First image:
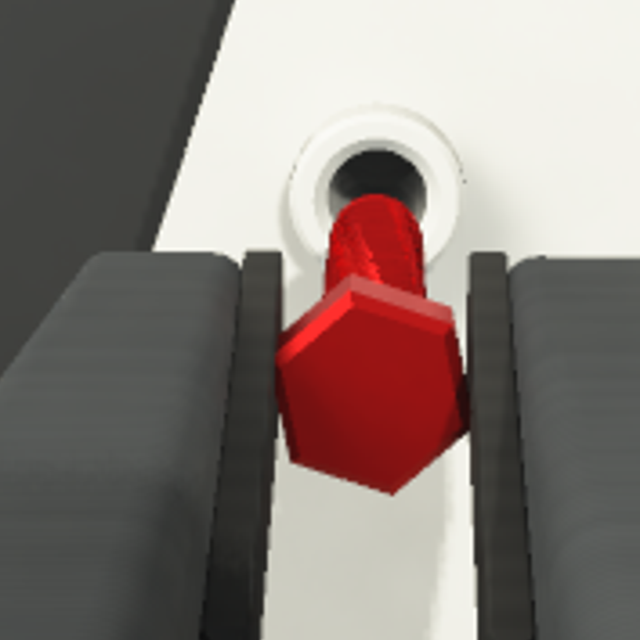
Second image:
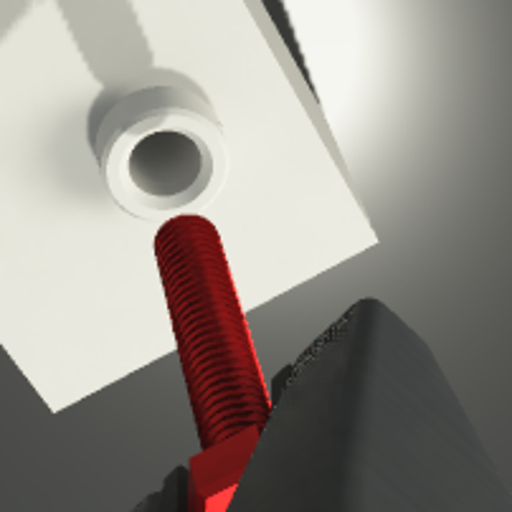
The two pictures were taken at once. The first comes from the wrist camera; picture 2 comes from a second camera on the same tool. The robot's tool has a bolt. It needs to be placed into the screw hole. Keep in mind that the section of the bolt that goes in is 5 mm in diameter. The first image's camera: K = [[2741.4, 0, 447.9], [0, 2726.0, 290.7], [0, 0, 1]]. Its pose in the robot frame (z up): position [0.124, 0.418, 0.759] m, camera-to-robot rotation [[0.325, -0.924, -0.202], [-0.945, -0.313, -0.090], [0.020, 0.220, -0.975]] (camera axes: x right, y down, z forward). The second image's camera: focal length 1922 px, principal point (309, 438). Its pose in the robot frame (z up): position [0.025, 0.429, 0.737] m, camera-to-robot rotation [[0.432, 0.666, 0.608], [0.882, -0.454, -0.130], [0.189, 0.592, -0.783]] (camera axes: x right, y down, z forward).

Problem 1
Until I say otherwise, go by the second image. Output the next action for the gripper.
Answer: It's lined up and straight, so push it straight in.
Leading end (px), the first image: (376, 239)
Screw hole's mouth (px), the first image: (377, 200)
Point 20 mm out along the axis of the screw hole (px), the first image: (375, 276)
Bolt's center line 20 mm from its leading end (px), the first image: (373, 328)
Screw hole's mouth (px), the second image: (166, 168)
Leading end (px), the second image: (186, 241)
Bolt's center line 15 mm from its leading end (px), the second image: (218, 358)
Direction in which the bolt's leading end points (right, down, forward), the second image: [-0.19, -0.59, 0.78]
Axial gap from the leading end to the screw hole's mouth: 11 mm
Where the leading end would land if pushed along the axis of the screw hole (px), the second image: (166, 168)
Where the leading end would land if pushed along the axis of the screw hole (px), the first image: (377, 200)
